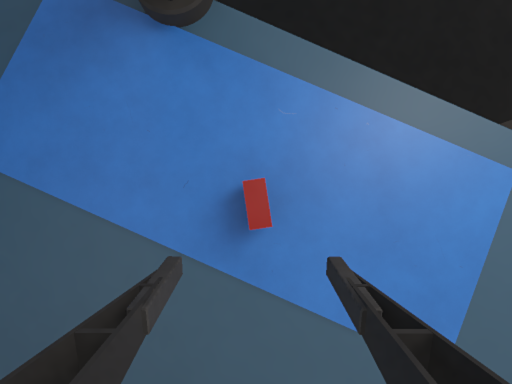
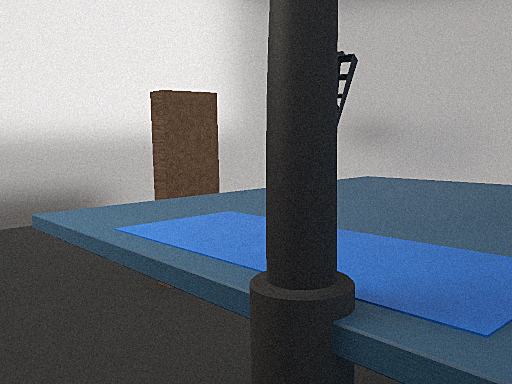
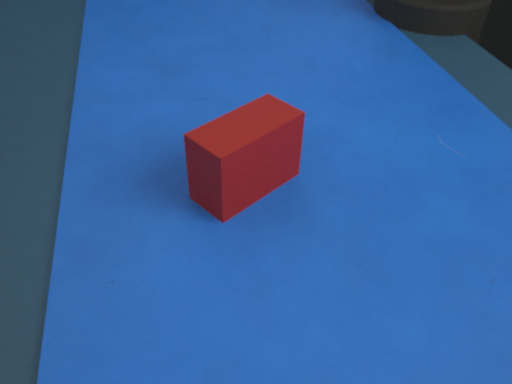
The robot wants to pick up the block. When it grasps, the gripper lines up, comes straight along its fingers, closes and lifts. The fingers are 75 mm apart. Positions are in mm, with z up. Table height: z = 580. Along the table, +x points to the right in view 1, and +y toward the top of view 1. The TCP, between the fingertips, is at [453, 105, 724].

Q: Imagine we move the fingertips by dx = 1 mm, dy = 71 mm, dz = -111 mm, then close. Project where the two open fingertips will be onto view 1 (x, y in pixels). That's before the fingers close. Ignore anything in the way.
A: [218, 167] and [293, 167]

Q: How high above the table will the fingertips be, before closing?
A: 32 mm

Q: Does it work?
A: No.

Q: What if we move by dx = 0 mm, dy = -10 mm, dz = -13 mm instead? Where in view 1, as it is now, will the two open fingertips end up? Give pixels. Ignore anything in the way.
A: [189, 278] and [319, 278]

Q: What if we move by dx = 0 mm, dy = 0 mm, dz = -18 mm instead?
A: [191, 258] and [317, 259]

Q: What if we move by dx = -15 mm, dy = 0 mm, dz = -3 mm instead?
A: [155, 264] and [295, 264]

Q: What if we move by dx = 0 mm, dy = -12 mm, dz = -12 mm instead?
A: [188, 281] and [320, 282]

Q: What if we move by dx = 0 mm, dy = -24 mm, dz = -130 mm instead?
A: [218, 260] and [290, 260]

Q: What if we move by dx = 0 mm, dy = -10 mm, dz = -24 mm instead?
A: [193, 274] and [315, 274]

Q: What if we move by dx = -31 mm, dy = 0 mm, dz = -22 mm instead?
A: [142, 257] and [265, 257]

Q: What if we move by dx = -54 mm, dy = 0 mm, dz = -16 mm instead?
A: [98, 259] and [226, 259]
